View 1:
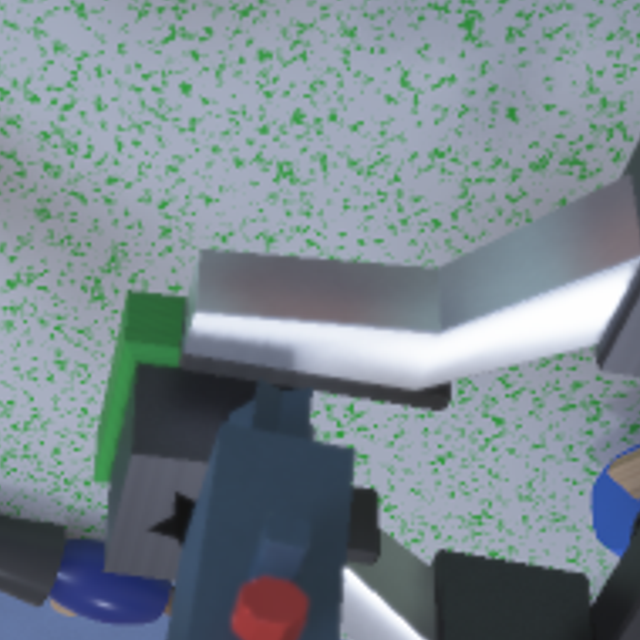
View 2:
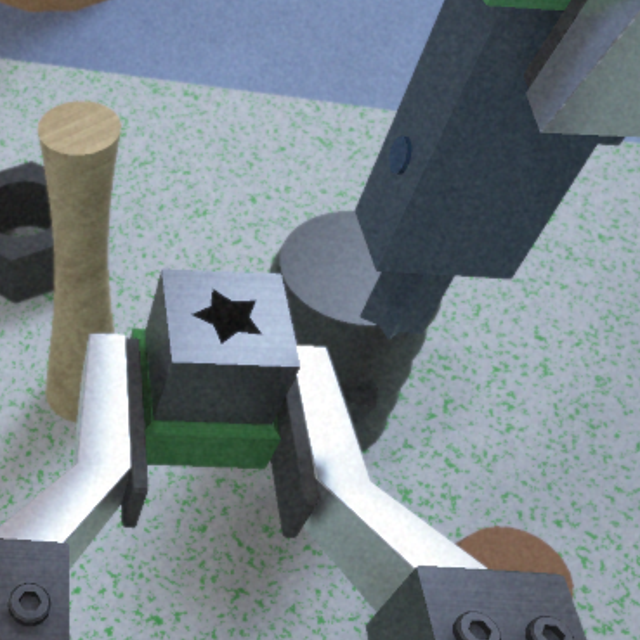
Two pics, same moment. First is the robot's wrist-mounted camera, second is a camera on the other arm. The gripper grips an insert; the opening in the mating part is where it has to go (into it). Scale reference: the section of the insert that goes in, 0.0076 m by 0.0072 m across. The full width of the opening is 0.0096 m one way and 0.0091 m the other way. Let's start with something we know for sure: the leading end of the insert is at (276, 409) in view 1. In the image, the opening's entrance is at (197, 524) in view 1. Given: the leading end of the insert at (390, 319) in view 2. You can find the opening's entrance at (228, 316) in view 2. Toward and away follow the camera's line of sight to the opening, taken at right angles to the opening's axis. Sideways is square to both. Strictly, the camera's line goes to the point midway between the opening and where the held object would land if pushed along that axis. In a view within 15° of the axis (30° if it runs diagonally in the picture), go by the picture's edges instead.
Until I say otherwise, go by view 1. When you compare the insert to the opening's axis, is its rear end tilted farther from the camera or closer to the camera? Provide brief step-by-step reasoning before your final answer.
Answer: If it were straight, the insert would be seen about 41° from end-on
It's seen about 39° from end-on
Its rear end leans 41 - 39 = 2° closer to the camera, so its tip points farther from the camera
So: Closer
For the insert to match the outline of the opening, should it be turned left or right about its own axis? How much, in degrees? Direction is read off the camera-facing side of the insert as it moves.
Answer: 1° left
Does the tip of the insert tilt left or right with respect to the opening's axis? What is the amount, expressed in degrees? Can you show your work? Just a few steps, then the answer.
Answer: Tip at (276, 409)
20 mm back along its center line: (256, 566)
If it were straight, that would be at (279, 572)
The difference has a component of 23.5 px left
At about 12.8 px/mm, that's 23.5 / 12.8 = 1.8 mm
Its rear end leans asin(1.8 / 20) = 5° that way, so its tip points right
So: 5° right
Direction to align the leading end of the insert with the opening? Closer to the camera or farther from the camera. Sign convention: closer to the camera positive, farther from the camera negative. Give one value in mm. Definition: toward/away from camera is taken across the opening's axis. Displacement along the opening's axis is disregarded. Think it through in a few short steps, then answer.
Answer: View 1: tip at (276, 409), opening at (197, 524)
View 2: tip at (390, 319), opening at (228, 316)
Let g be the gap along the axis, d the offset away from view 1's camera, and s the offset to the right in view 1
s ≈ 7.0 mm
In view 1 it looks -10.0 mm out along the axis: 0.7 g + 0.72 d - 0.02 s = -10.0
In view 2 it looks 6.1 mm out along the axis: 0.68 g - 0.42 d - 0.61 s = 6.1
Solving: g = 4.2 mm, d = -17.8 mm
So: -17.8
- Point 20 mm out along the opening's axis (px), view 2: (271, 203)
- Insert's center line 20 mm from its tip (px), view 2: (458, 190)
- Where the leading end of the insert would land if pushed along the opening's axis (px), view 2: (378, 340)
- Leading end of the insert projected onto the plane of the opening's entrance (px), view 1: (275, 379)
